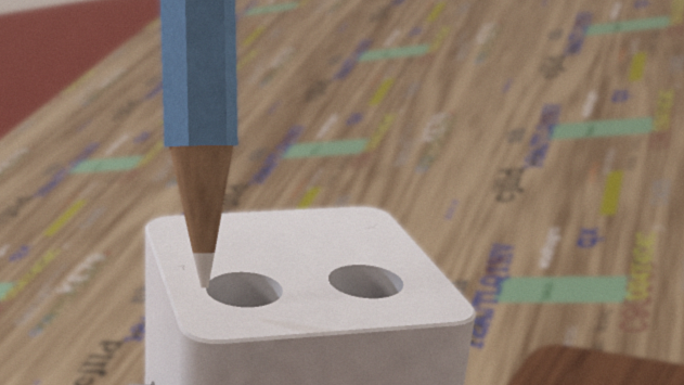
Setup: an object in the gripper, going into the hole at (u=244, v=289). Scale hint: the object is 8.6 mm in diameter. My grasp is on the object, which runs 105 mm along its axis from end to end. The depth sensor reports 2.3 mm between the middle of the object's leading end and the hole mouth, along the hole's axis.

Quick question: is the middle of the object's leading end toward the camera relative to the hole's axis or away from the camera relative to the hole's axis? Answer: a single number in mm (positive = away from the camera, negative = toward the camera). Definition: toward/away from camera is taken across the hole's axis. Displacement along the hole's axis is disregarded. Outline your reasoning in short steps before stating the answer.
Leading end at (204, 287), hole at (244, 289)
Gap along the axis ≈ 2.3 mm
Pushed straight in, it lands at (204, 304)
Its miss has a component of 17.5 px toward the camera
Scale that way ≈ 3.93 px/mm
Offset = 17.5 / 3.93 = 4.5 mm
Final answer: -4.5
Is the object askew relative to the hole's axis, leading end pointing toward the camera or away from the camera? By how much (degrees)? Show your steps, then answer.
If it were straight, the object would be seen about 63° from end-on
It's seen about 84° from end-on
Its rear end leans 84 - 63 = 21° away from the camera, so its leading end points toward the camera
Final answer: 21 degrees toward
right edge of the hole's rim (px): (282, 290)
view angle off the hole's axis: 63 degrees
